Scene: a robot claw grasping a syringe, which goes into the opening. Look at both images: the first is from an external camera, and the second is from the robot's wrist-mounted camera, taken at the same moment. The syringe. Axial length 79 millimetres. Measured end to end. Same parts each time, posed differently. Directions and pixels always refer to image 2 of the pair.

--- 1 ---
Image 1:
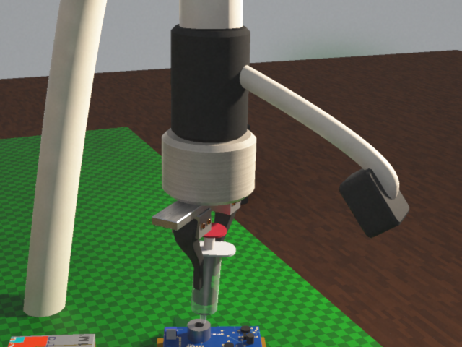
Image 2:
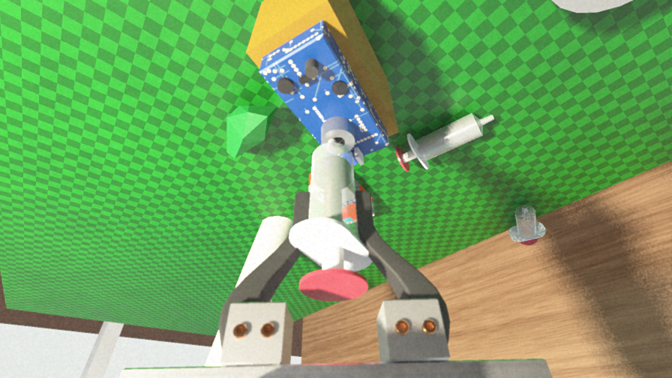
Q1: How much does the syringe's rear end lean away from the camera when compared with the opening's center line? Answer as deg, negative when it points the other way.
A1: -3
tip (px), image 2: (332, 141)
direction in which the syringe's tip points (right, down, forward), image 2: [-0.01, -0.75, 0.66]

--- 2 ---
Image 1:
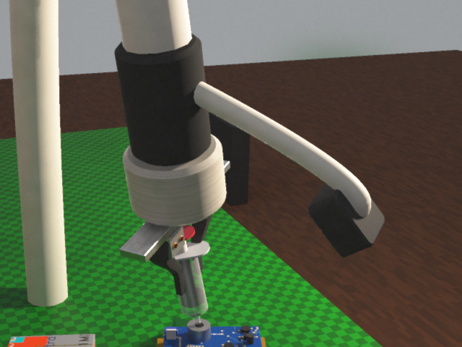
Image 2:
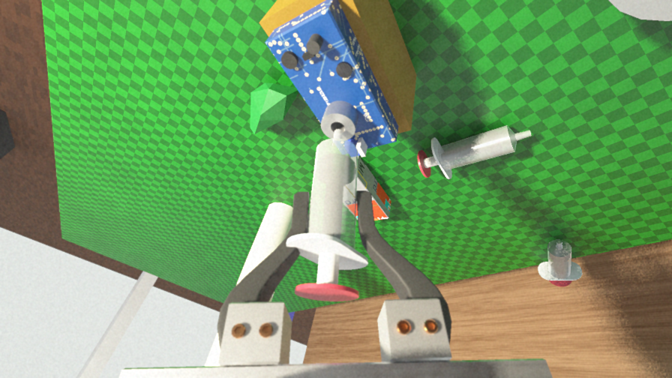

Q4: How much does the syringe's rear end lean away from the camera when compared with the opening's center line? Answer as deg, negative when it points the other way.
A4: 6
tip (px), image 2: (338, 131)
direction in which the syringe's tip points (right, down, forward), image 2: [0.06, -0.86, 0.50]
